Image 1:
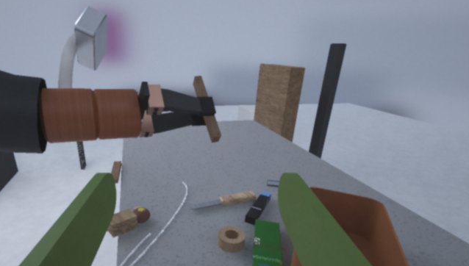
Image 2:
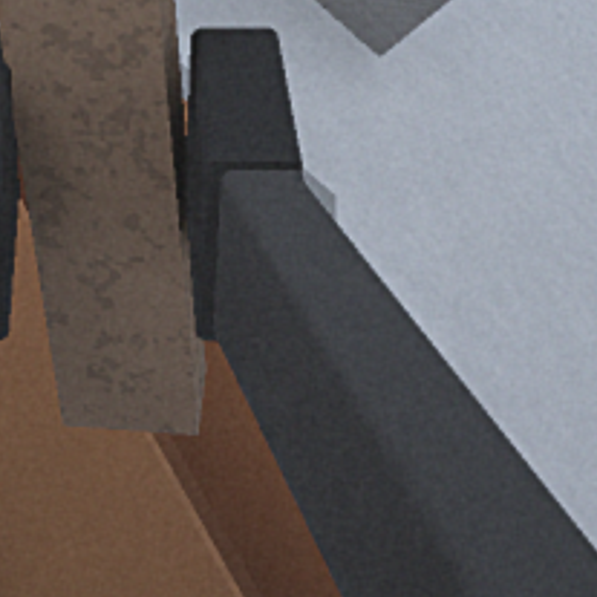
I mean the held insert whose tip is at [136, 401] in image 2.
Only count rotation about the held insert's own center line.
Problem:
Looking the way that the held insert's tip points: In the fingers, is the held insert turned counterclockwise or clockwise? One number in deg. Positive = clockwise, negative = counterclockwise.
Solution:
9
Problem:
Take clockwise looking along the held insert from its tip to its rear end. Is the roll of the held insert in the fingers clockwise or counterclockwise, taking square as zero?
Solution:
Counterclockwise
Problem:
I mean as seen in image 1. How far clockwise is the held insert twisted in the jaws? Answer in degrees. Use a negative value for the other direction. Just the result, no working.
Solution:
-9
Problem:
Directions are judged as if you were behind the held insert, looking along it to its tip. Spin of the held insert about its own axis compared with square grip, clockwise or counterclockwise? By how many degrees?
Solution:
Clockwise, 9°
